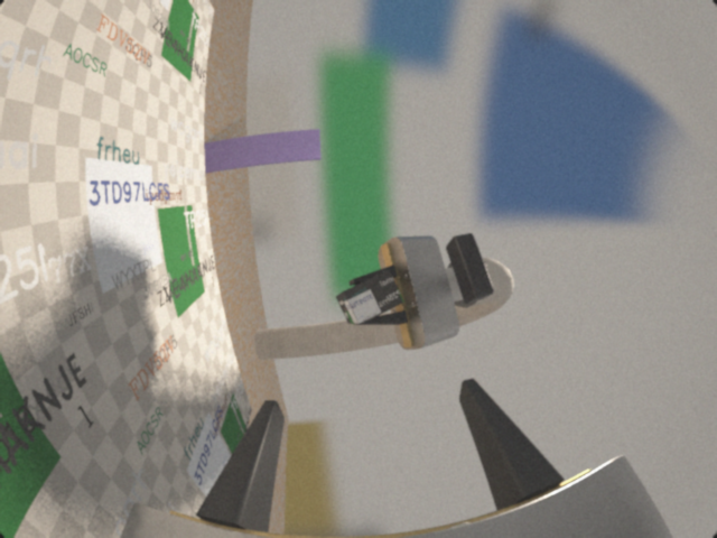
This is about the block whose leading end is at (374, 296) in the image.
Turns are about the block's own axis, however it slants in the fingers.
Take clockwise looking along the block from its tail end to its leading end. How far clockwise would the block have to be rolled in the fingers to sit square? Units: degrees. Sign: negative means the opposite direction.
-14
